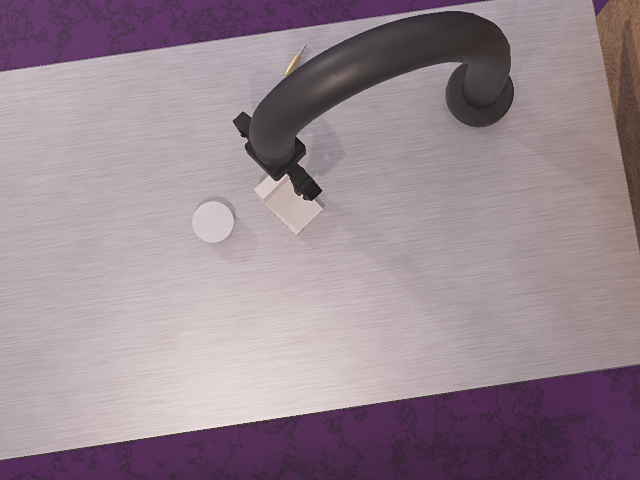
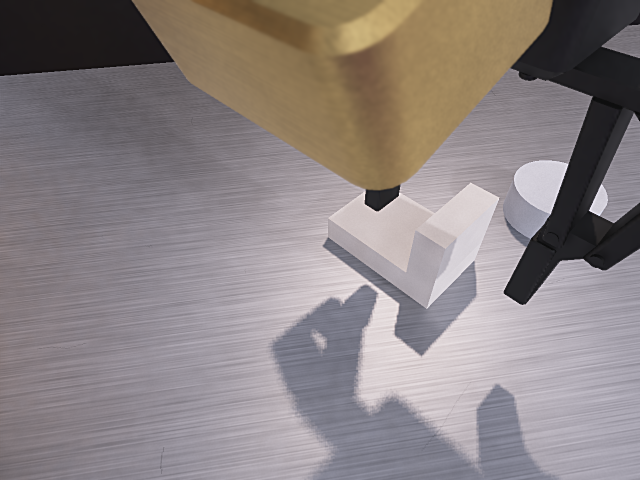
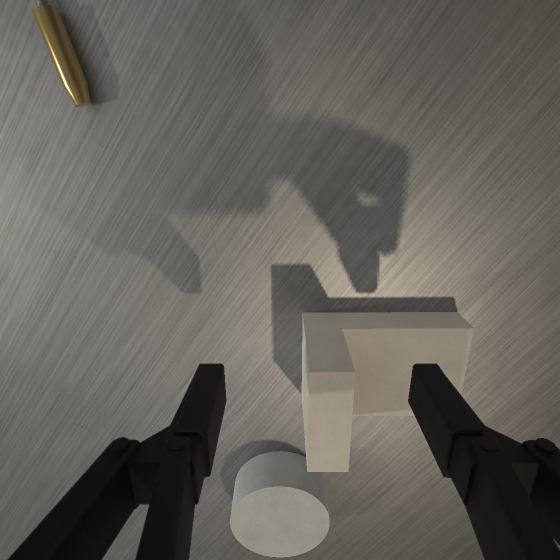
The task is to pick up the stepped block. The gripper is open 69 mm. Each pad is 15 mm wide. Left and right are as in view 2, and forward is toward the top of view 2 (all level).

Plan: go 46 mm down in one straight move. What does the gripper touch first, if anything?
The stepped block
